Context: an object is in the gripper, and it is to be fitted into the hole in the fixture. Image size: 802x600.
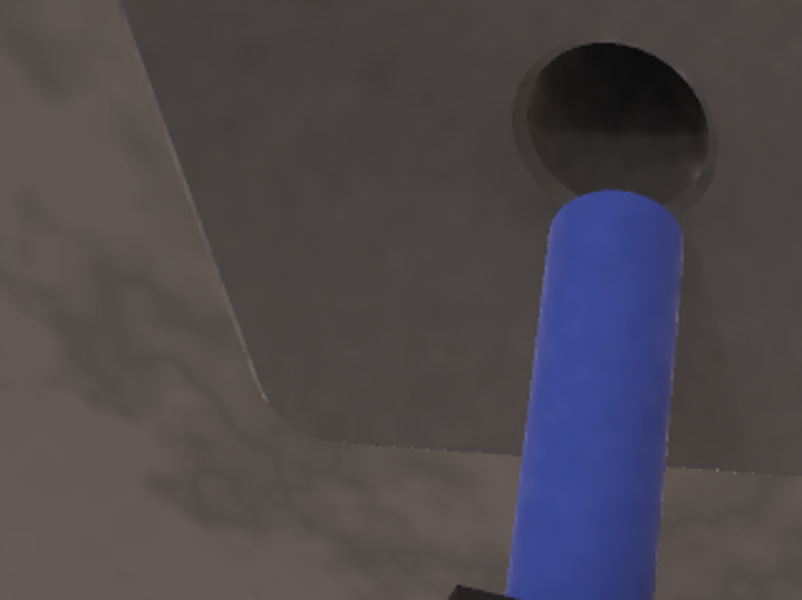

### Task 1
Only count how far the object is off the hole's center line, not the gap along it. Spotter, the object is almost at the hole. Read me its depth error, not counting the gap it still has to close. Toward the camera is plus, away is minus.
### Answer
-4 mm
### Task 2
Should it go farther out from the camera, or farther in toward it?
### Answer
Farther in toward the camera, 4 mm.
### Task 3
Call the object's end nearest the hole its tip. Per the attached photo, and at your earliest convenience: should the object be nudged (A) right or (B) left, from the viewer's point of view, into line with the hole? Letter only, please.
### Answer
B
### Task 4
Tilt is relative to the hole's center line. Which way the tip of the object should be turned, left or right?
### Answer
It should be turned to the right.
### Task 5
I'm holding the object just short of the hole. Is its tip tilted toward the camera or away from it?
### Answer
Toward the camera.
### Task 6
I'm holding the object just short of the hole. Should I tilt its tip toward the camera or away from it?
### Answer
Away from the camera.
